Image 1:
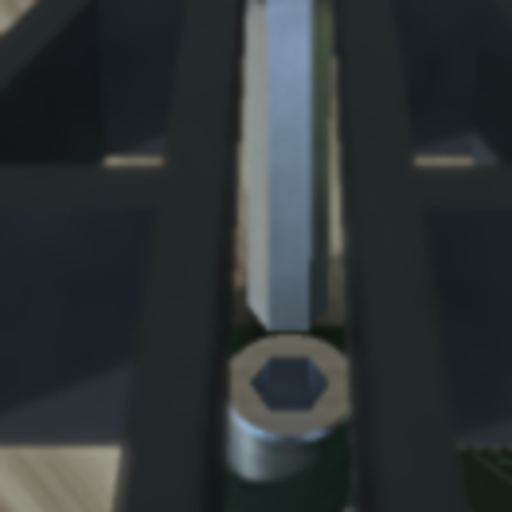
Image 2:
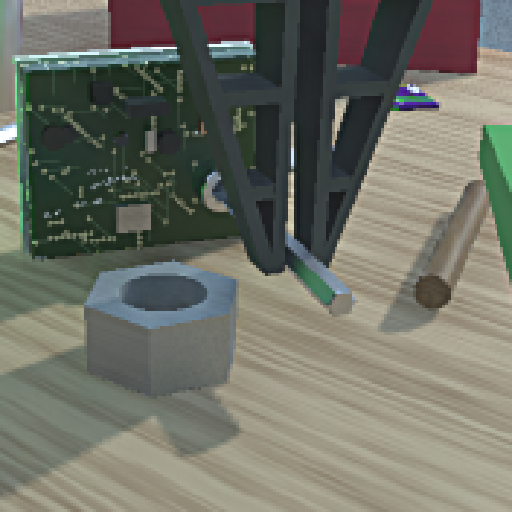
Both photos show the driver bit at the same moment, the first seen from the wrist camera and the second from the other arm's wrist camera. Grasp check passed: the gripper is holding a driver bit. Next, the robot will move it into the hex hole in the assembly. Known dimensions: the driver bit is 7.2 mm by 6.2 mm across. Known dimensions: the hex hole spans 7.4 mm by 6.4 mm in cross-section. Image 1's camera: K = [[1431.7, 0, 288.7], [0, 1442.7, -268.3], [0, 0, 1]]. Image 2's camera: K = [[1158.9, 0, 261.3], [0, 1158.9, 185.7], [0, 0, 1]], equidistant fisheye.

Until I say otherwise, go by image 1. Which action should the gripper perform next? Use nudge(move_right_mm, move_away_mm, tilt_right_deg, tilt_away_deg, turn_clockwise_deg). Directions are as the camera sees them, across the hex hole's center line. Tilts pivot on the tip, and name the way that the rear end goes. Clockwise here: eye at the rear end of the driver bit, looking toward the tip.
nudge(0.1, 0.0, 0, 0, 0)
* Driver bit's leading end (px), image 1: [288, 308]
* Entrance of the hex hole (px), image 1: [289, 383]
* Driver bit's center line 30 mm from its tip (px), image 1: [289, 14]
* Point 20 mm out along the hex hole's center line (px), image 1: [289, 202]
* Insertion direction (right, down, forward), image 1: [0.00, 0.94, 0.35]
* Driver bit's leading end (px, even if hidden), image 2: [235, 200]
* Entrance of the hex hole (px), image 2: [224, 190]
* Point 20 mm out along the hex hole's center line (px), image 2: [250, 215]
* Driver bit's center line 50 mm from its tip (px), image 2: [309, 272]
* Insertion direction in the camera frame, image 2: [-0.36, -0.31, 0.88]
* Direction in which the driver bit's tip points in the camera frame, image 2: [-0.36, -0.32, 0.88]
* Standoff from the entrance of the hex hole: 8.6 mm
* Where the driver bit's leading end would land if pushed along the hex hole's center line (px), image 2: [224, 190]
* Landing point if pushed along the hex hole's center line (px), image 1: [288, 383]

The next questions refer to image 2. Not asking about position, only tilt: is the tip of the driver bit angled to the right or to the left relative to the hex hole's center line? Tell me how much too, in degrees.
0°

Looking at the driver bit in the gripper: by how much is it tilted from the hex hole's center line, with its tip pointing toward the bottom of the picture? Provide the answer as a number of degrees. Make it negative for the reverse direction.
0
